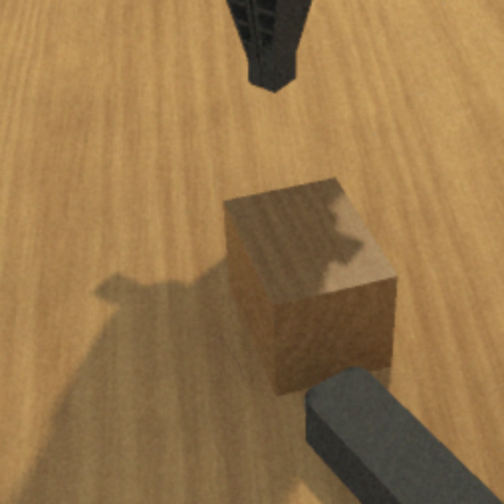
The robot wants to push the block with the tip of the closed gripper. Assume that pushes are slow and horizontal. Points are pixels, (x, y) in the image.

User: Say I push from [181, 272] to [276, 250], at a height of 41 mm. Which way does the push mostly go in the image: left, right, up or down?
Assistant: right

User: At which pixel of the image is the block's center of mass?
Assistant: [307, 283]

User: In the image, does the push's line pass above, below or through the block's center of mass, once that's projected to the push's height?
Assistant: Through it

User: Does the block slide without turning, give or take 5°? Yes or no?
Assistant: Yes
